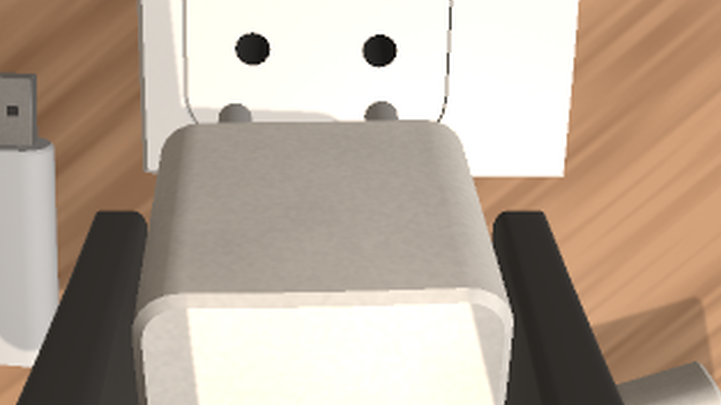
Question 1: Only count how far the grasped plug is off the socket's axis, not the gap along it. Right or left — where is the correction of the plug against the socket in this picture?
Right
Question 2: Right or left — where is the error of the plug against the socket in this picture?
Left
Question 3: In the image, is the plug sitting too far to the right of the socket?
No
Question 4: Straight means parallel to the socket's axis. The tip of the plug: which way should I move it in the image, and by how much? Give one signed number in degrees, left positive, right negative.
-2°
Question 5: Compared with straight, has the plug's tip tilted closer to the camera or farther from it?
Closer to the camera.
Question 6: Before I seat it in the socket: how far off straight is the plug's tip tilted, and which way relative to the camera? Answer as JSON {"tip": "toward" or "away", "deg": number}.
{"tip": "toward", "deg": 4}
